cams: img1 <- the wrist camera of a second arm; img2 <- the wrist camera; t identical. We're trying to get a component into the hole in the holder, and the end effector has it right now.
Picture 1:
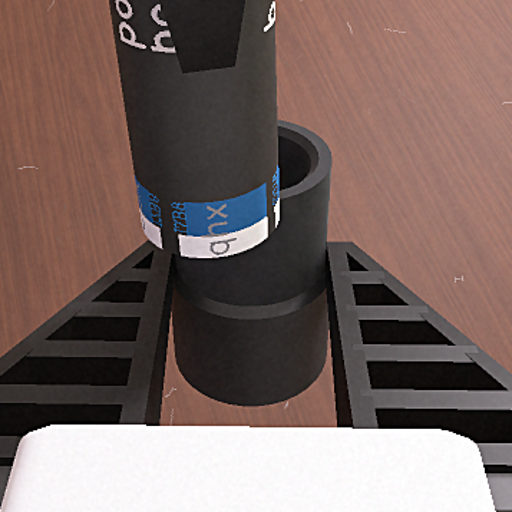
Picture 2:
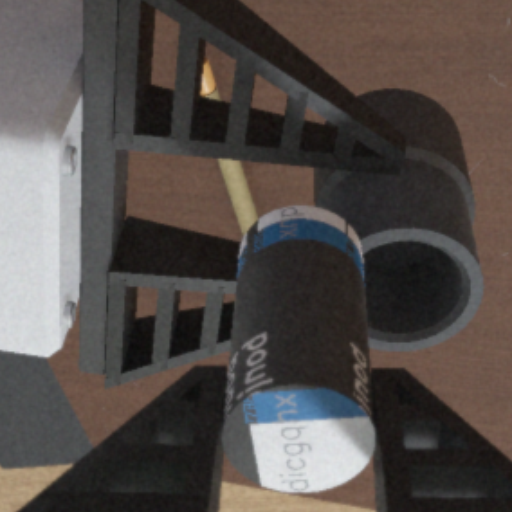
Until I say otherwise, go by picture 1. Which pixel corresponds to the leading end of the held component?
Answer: (210, 214)
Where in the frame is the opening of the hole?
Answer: (249, 155)
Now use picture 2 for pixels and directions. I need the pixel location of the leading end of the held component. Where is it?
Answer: (300, 257)
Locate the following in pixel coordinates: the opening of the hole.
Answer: (402, 293)
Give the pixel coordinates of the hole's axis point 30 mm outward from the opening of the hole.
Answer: (416, 417)
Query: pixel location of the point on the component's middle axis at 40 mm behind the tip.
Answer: (298, 424)
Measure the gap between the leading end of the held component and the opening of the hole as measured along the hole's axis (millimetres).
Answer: 1.2 mm
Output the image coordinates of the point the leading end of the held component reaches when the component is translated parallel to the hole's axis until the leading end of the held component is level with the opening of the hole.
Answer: (300, 253)
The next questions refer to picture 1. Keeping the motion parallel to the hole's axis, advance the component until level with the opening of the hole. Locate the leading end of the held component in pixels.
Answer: (210, 220)
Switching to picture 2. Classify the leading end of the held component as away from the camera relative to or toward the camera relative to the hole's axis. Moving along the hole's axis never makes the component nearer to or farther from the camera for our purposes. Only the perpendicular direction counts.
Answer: Toward
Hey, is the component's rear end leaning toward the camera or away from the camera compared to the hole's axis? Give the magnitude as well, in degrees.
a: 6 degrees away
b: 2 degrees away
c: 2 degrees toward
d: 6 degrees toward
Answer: c
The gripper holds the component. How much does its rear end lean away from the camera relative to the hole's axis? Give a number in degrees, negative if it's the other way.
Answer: -2
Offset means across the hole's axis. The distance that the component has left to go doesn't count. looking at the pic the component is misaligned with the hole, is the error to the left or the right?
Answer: to the left
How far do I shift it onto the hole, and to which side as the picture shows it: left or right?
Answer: 17.4 mm to the right
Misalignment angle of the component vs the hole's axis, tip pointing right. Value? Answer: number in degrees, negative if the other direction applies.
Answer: 0
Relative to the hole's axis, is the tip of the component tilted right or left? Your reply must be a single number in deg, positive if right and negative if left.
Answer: 0
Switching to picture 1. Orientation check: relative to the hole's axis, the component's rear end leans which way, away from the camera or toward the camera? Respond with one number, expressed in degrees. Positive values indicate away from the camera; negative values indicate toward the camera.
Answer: 0
